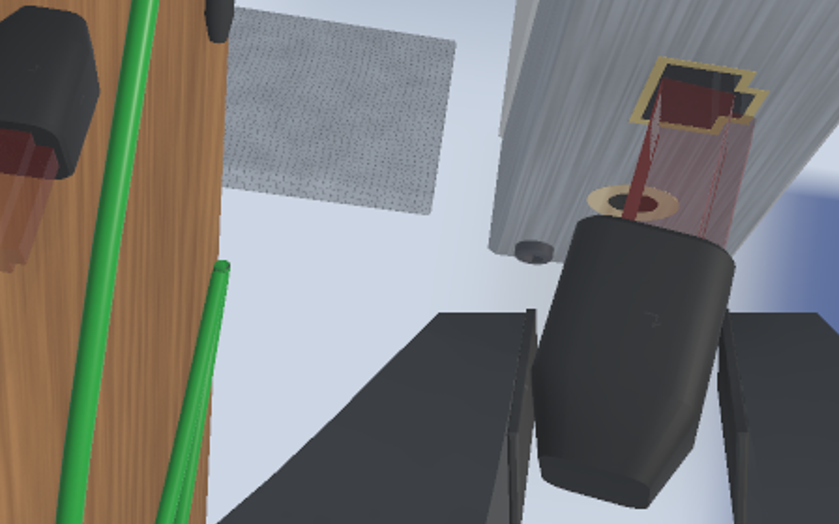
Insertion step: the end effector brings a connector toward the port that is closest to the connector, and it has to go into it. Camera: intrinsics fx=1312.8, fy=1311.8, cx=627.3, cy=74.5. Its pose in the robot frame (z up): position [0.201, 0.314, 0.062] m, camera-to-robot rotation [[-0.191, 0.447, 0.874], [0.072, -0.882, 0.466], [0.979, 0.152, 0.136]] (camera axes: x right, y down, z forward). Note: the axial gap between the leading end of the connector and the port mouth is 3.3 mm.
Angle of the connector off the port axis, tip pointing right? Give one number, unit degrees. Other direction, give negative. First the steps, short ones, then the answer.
Tip at (695, 115)
30 mm back along its center line: (609, 428)
If it were straight, that would be at (678, 444)
The difference has a component of 69.2 px left
At about 12.29 px/mm, that's 69.2 / 12.29 = 5.6 mm
Its tail end leans asin(5.6 / 30) = 11° that way, so its tip points right
Answer: 11
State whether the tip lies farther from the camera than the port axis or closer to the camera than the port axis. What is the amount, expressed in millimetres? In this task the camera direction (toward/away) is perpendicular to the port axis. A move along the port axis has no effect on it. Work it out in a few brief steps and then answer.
Tip at (695, 115), port at (689, 97)
Gap along the axis ≈ 3.3 mm
Pushed straight in, it lands at (697, 83)
Its miss has a component of 14.5 px closer to the camera
Scale that way ≈ 4.85 px/mm
Offset = 14.5 / 4.85 = 3.0 mm
Answer: 3.0 mm closer
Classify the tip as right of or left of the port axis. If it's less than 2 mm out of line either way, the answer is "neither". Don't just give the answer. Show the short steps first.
Tip at (695, 115), port at (689, 97)
Gap along the axis ≈ 3.3 mm
Pushed straight in, it lands at (697, 83)
Its miss has a component of 6.8 px right
Scale that way ≈ 10.6 px/mm
Offset = 6.8 / 10.6 = 0.6 mm
Answer: neither
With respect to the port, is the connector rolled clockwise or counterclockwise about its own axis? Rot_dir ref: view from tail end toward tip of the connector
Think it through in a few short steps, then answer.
Across its tip, its midline runs from (649, 104) to (742, 126)
Matched to the port, that would run from (650, 99) to (740, 130)
So it's rolled about 11° counterclockwise
Answer: Counterclockwise
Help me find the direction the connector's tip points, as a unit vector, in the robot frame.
[0.00, 0.98, 0.19]
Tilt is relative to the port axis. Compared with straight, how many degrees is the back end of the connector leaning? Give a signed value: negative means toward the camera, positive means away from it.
-3°
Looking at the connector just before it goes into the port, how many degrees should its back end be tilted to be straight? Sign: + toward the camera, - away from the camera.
-3°
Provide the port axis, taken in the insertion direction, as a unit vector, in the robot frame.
[0.00, 1.00, 0.00]
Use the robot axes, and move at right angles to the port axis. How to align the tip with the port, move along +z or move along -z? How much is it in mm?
0.0 mm
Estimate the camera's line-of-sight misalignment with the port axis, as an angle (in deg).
63
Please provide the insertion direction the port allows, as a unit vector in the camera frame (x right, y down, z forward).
[0.07, -0.88, 0.47]
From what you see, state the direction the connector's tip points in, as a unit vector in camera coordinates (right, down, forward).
[0.26, -0.83, 0.49]
